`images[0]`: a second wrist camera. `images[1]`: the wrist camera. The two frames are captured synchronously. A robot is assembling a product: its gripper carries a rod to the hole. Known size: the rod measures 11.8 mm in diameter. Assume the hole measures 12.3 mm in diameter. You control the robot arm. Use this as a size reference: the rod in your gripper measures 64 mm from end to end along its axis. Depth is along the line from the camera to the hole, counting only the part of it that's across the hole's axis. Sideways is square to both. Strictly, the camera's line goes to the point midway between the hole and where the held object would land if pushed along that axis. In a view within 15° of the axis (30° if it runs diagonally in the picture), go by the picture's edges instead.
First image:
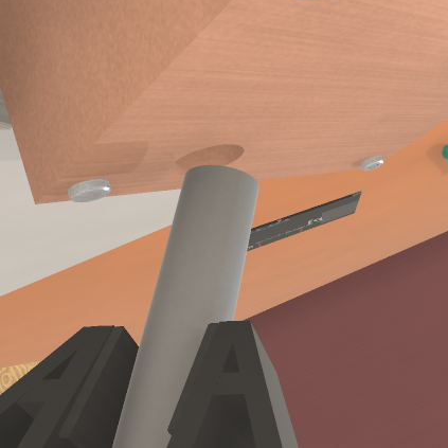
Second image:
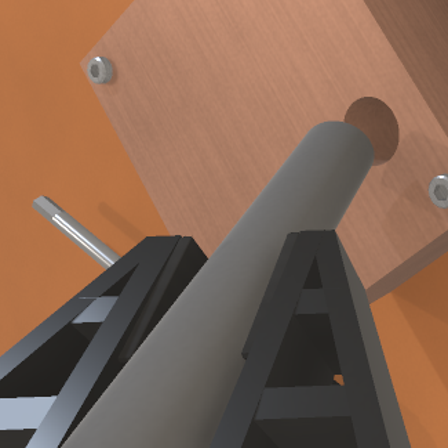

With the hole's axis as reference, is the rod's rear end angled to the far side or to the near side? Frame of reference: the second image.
near side
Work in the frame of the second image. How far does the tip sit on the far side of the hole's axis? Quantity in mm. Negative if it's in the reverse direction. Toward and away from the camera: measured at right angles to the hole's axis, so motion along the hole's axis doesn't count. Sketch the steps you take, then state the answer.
The second image: tip at (338, 151), hole at (370, 131)
The first image: tip at (222, 182), hole at (208, 159)
Let g be the gap along the axis, d the offset away from the second image's camera, and s the offset downward in the second image
s ≈ 1.9 mm
In the second image it looks 5.7 mm out along the axis: 0.67 g + 0.74 d - 0.01 s = 5.7
In the first image it looks 4.4 mm out along the axis: 0.94 g - 0.19 d - 0.28 s = 4.4
Solving: g = 5.8 mm, d = 2.5 mm
=> 2.5
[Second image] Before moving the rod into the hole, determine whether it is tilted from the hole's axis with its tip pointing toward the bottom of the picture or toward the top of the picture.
up
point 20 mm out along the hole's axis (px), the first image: (245, 264)
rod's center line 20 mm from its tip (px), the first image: (196, 295)
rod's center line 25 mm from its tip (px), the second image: (273, 248)
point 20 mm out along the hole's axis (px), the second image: (276, 155)
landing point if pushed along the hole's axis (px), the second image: (362, 144)
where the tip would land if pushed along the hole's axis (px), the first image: (212, 152)
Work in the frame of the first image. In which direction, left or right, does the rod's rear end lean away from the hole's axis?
left
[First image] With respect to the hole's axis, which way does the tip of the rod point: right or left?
right
